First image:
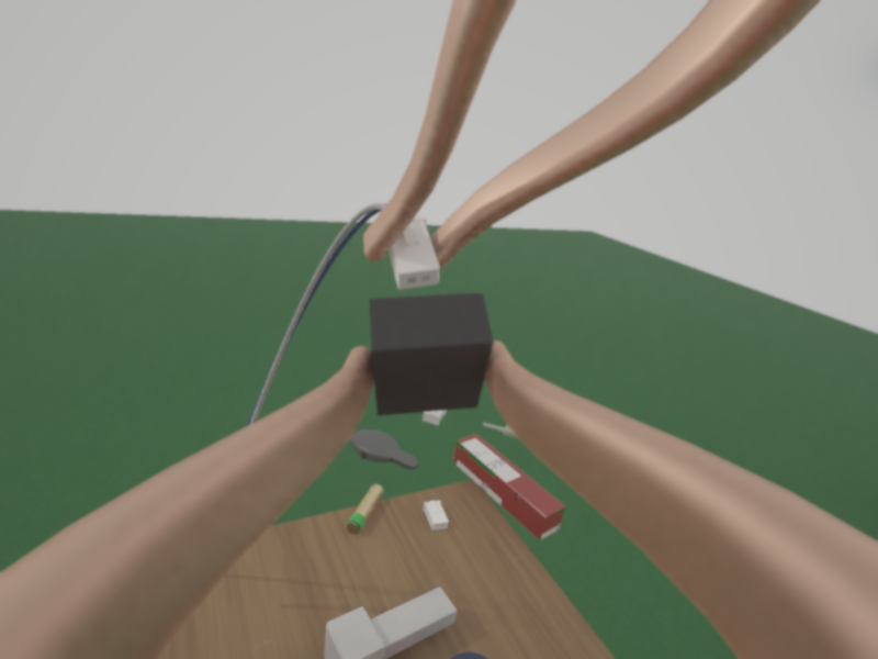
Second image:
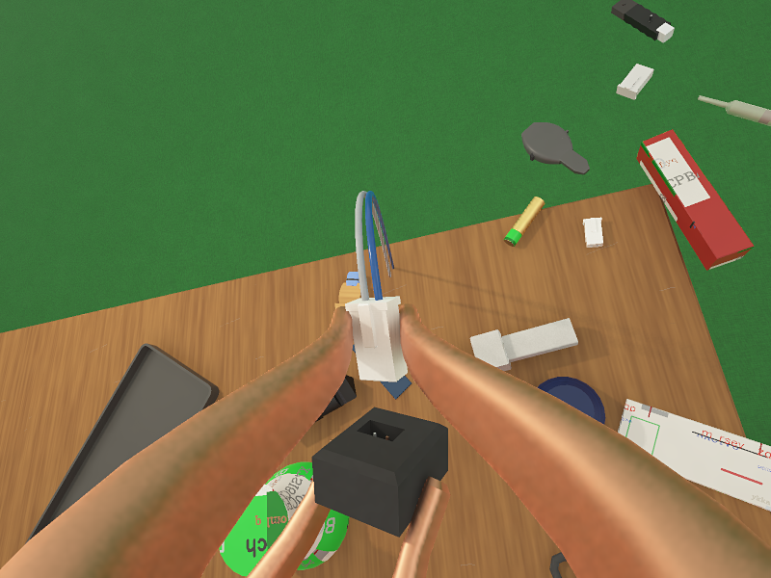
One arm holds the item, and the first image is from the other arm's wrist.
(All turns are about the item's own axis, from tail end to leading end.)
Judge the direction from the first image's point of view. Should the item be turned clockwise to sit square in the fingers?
Yes
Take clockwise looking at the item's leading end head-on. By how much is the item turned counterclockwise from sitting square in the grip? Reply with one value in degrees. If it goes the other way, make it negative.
31
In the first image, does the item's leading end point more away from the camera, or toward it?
Toward
